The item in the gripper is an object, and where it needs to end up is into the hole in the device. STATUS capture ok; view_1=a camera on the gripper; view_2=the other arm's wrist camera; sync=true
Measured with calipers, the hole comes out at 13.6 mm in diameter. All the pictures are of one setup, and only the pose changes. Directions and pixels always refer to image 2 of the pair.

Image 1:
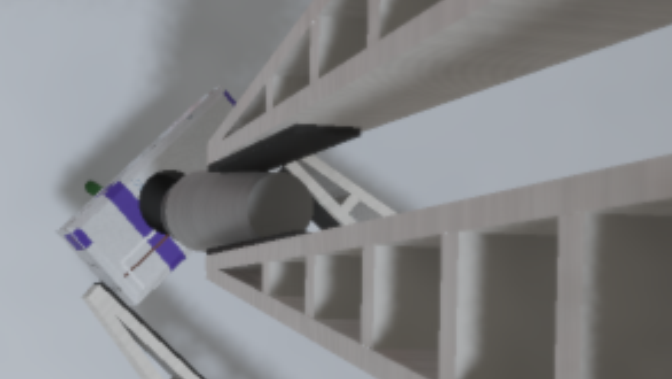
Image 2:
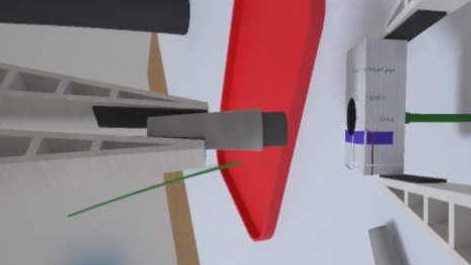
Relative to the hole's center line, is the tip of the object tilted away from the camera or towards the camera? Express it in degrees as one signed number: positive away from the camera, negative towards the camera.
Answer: 3

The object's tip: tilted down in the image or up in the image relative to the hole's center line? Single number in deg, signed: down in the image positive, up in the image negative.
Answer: -2

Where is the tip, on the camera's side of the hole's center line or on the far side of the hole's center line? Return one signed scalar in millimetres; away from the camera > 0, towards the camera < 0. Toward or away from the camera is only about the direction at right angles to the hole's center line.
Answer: -1.0

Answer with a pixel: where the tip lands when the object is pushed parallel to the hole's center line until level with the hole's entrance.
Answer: (351, 129)

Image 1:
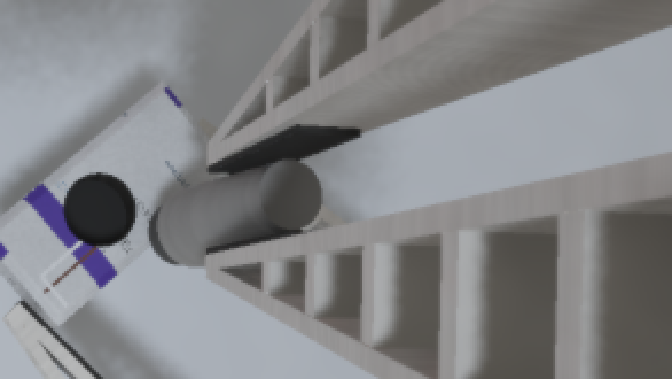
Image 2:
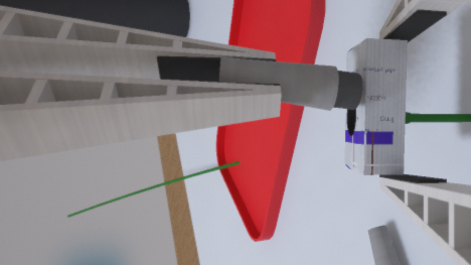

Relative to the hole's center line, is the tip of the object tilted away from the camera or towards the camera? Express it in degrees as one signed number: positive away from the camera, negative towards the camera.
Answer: 3

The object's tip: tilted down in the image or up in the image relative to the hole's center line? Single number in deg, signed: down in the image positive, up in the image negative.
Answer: 5

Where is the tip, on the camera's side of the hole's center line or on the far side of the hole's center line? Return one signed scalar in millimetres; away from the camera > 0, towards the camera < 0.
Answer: -12.0

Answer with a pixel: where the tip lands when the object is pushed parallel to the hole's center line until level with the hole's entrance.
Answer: (361, 91)

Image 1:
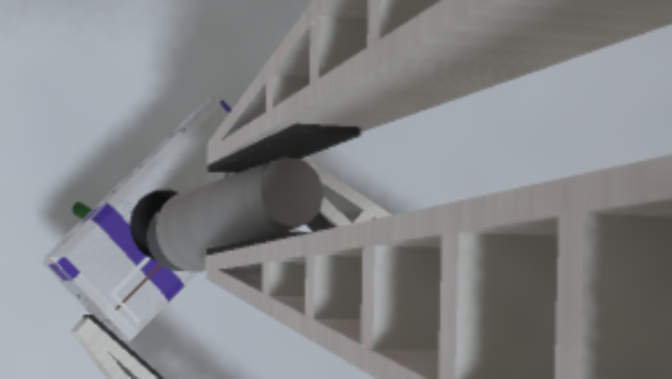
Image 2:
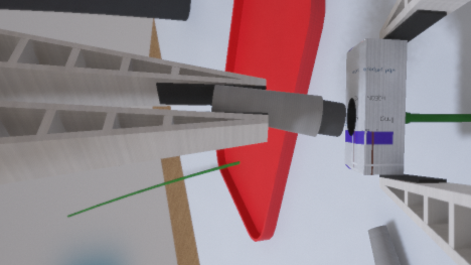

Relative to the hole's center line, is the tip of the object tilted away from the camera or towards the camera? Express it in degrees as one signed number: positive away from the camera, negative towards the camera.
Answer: 1

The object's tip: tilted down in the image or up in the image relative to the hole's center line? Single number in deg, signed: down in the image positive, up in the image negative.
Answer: 8

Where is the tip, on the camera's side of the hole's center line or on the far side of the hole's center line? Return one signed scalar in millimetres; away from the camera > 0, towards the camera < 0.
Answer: -2.7

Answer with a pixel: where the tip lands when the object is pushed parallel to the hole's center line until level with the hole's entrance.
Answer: (353, 120)

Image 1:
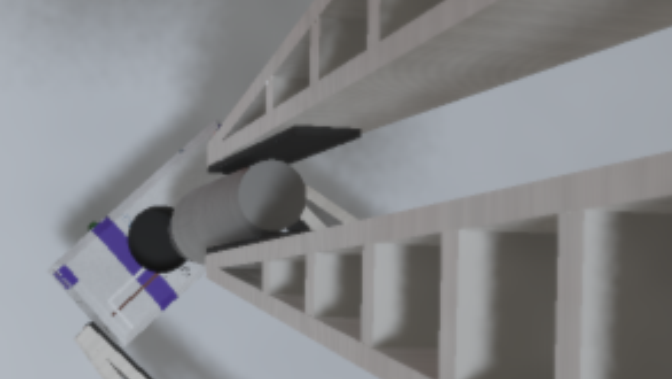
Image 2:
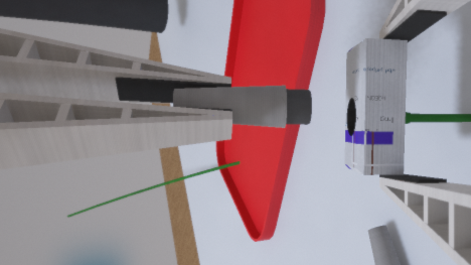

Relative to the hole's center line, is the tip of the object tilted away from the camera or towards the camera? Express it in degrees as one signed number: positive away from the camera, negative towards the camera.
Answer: 0

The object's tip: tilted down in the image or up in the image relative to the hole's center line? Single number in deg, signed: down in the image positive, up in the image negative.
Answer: 0

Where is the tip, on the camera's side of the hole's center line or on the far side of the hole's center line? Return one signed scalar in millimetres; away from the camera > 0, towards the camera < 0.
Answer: -2.9

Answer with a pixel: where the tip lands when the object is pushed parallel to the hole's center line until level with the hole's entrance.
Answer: (353, 108)
